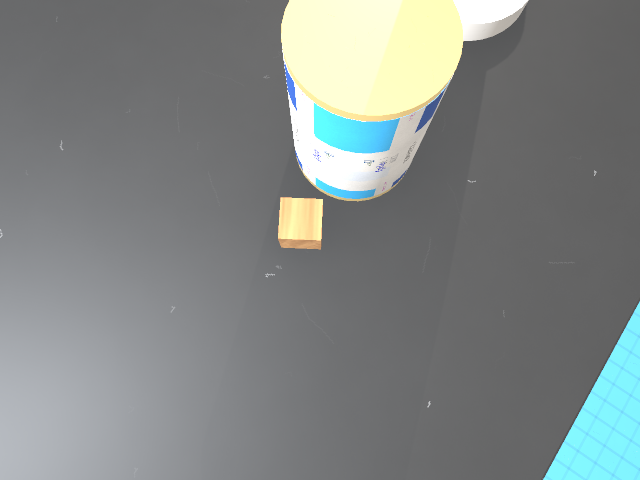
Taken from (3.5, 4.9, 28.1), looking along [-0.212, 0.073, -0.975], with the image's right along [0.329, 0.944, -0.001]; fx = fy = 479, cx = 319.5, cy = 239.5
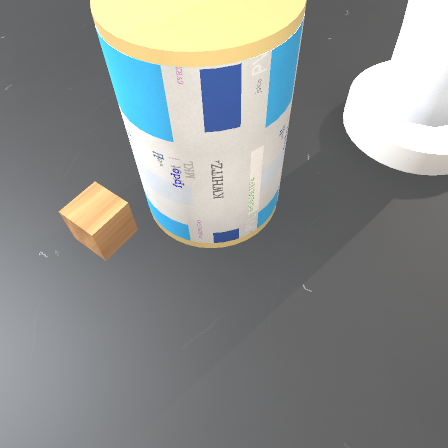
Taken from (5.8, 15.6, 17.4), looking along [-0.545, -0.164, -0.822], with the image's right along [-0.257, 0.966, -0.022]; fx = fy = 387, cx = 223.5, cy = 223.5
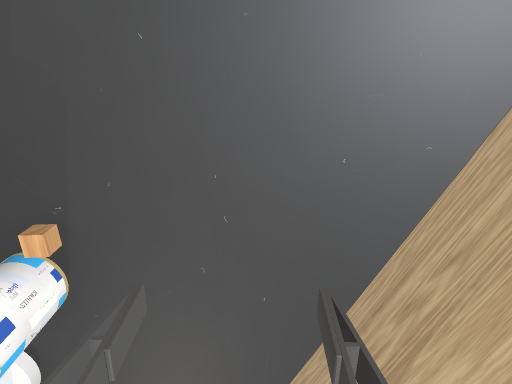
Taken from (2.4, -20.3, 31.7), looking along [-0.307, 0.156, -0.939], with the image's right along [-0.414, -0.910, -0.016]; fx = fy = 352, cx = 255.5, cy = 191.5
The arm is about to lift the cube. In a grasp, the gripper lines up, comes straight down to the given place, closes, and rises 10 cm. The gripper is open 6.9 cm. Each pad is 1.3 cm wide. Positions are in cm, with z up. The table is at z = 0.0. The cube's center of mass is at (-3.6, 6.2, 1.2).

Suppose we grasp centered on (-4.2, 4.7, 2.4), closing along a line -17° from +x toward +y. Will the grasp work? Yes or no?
No
